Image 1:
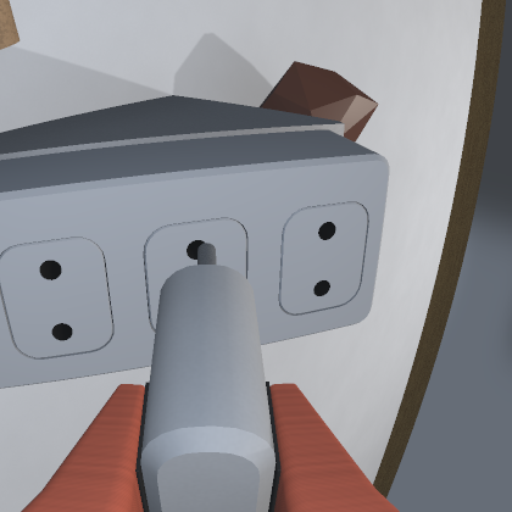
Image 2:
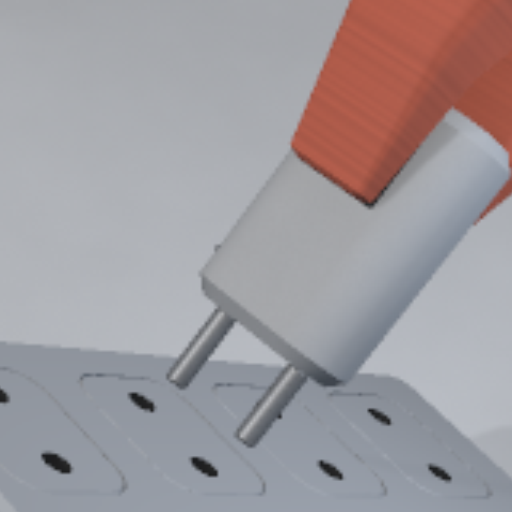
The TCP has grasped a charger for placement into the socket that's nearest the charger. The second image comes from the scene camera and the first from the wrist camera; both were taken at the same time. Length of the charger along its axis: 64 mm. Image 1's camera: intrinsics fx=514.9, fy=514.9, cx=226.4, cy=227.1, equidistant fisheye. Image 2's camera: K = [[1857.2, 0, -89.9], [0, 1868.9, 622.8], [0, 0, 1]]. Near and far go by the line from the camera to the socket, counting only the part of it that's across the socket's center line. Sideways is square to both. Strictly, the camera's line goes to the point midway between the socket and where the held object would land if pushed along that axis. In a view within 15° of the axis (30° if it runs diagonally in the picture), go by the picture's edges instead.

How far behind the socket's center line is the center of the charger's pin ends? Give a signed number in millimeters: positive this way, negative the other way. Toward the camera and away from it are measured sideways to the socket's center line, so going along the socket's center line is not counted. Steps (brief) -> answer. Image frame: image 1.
Image 1: tip at (206, 281), socket at (198, 281)
Image 2: tip at (208, 412), socket at (172, 433)
Let g be the gap along the axis, d the offset away from image 1's camera, and s the offset to the right in image 1
s ≈ 1.9 mm
In image 1 it looks 1.2 mm out along the axis: 0.54 g + 0.84 d - 0.01 s = 1.2
In image 2 it looks 6.5 mm out along the axis: 0.93 g + 0.07 d - 0.37 s = 6.5
Solving: g = 8.0 mm, d = -3.7 mm
Answer: -3.7
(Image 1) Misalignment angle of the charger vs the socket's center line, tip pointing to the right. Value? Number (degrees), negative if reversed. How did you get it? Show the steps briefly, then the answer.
Tip at (206, 281)
50 mm back along its center line: (207, 438)
If it were straight, that would be at (284, 415)
The difference has a component of 78.7 px to the left
At about 5.65 px/mm, that's 78.7 / 5.65 = 13.9 mm
Its back end leans asin(13.9 / 50) = 16° that way, so its tip points to the right
Answer: +16
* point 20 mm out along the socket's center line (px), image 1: (219, 321)
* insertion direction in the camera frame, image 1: [-0.31, -0.39, 0.87]
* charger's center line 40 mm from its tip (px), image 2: (351, 224)
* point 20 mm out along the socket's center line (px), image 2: (229, 343)
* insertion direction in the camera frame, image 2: [-0.43, 0.74, 0.52]
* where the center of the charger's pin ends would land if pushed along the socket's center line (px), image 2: (185, 448)
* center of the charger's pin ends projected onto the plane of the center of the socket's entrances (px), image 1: (198, 267)
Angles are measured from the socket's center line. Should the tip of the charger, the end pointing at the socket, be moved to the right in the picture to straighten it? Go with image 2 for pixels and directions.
Yes
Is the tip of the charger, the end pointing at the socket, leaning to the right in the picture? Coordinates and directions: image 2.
No
